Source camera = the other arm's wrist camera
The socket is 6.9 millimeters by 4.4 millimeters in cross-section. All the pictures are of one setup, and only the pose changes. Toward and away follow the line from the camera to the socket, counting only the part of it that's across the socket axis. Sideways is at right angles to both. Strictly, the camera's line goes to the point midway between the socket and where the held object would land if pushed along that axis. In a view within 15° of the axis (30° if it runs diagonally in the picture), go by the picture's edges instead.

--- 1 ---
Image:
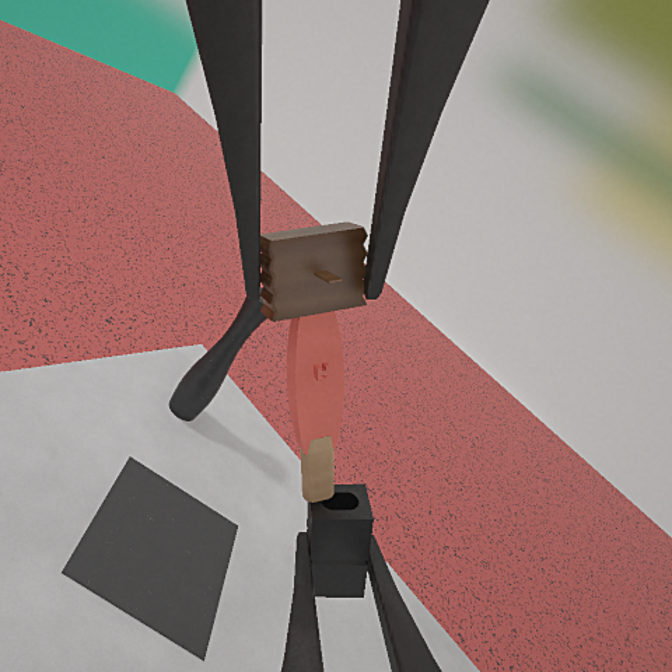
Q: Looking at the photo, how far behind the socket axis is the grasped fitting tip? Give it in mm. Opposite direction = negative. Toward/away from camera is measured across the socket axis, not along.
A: 1
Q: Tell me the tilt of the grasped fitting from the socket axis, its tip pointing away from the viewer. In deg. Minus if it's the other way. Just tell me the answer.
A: -8
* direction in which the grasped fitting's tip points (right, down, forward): [0.09, 0.92, 0.37]

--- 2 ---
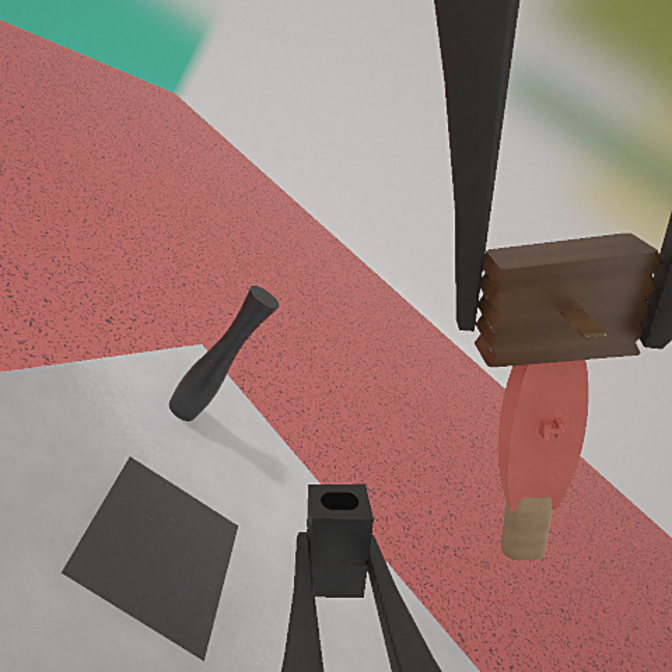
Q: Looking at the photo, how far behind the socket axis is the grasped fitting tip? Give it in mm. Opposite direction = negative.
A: -4
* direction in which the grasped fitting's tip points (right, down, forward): [0.18, 0.85, 0.49]

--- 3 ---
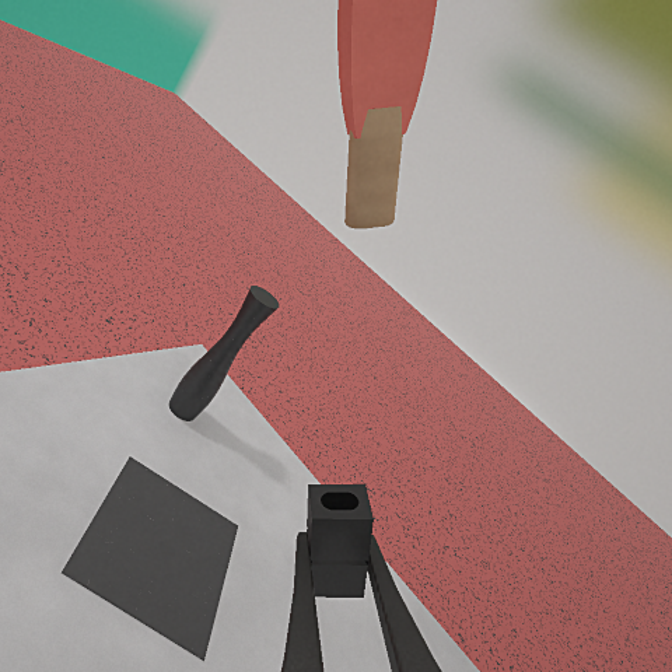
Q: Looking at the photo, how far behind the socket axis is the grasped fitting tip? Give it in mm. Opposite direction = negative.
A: -6
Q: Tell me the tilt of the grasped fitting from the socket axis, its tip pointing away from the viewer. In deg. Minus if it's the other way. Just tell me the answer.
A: 0
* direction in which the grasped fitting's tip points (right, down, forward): [0.06, 0.86, 0.51]

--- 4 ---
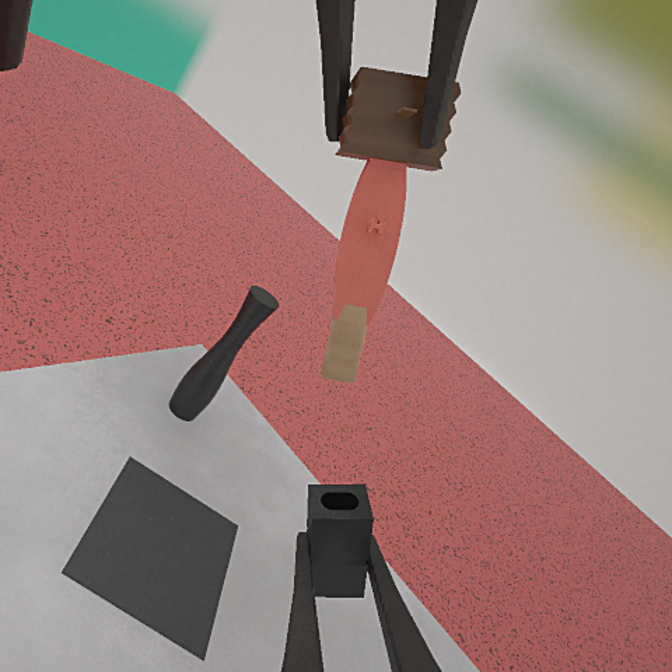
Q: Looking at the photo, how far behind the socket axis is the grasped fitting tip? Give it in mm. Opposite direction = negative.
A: 8
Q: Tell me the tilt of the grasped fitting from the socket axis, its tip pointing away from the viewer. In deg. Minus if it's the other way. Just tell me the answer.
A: -19
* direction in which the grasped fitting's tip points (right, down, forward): [-0.16, 0.96, 0.24]

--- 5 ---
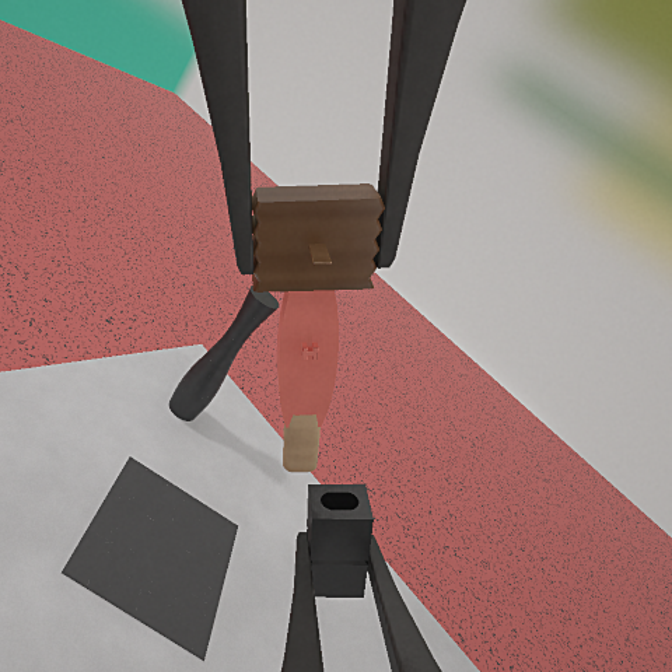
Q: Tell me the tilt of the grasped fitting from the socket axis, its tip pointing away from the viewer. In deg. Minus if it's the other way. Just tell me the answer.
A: 3
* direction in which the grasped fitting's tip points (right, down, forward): [0.04, 0.83, 0.56]

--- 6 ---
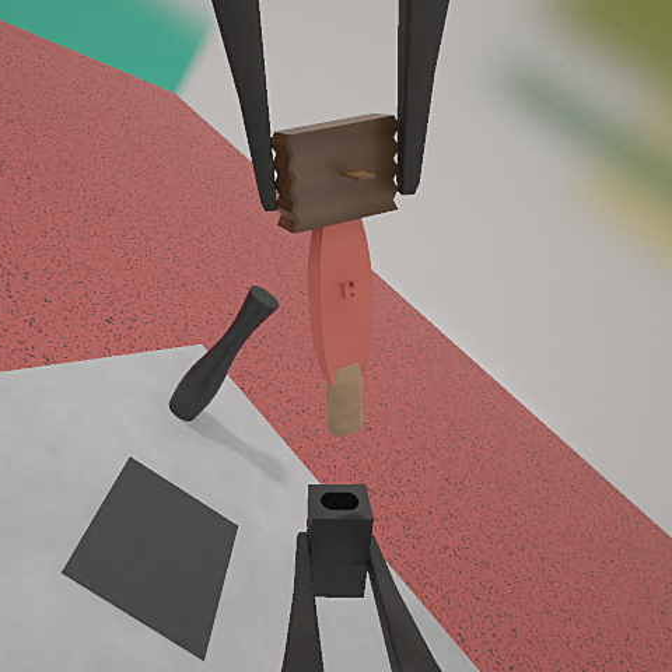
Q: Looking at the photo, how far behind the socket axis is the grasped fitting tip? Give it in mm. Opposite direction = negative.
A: 2
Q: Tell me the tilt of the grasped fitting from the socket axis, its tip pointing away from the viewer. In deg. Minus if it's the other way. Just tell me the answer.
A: -2
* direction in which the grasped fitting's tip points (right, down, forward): [0.13, 0.88, 0.45]

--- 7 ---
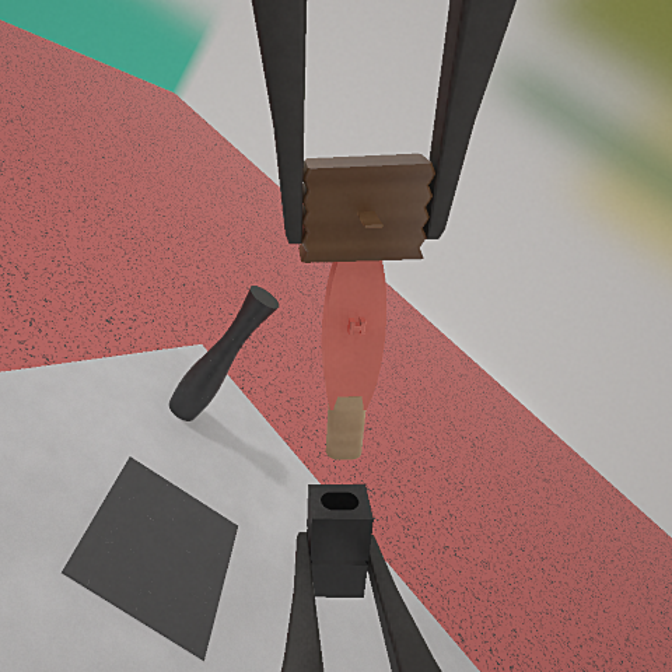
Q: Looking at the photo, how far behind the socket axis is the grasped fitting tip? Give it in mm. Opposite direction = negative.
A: 0
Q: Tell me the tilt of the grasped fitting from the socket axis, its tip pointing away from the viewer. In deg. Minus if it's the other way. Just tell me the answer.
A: 0
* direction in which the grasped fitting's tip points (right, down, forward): [0.05, 0.86, 0.51]

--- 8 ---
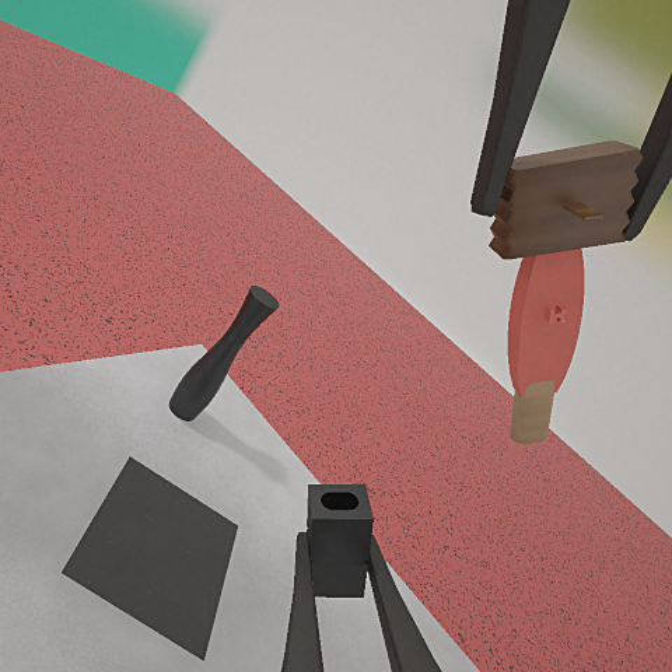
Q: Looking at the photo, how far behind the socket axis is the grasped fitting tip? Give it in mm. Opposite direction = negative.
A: 17
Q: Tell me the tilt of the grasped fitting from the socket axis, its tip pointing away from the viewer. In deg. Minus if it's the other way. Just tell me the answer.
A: 3
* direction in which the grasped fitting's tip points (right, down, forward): [0.18, 0.84, 0.50]
